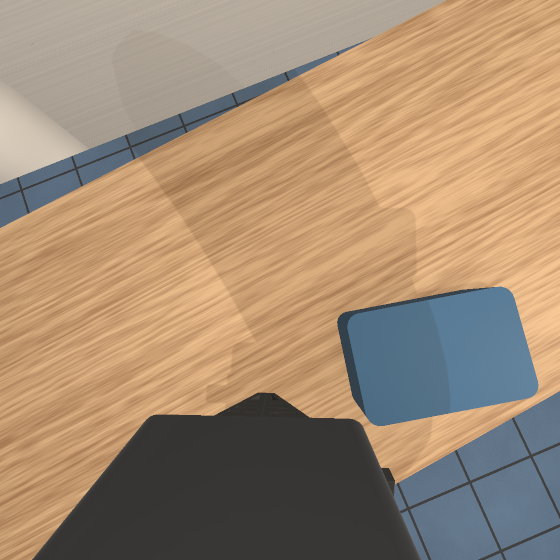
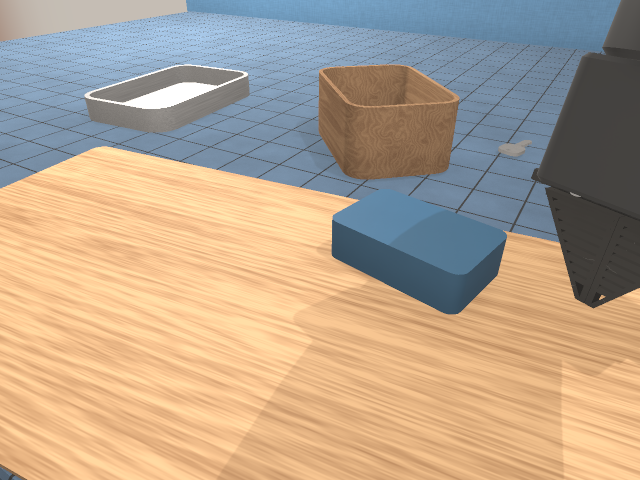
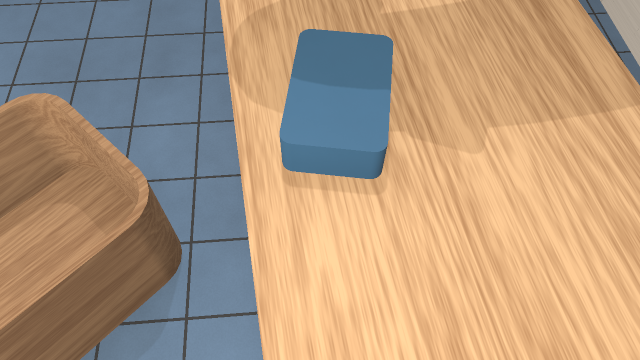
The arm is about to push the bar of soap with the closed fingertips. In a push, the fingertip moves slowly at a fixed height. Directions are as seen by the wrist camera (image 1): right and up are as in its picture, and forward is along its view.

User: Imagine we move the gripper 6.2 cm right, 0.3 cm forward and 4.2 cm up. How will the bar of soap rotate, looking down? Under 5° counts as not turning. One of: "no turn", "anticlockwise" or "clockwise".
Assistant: clockwise

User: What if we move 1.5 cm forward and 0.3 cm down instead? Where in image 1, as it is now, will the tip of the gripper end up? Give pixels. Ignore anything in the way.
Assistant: (267, 393)

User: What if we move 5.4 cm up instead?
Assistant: (266, 301)
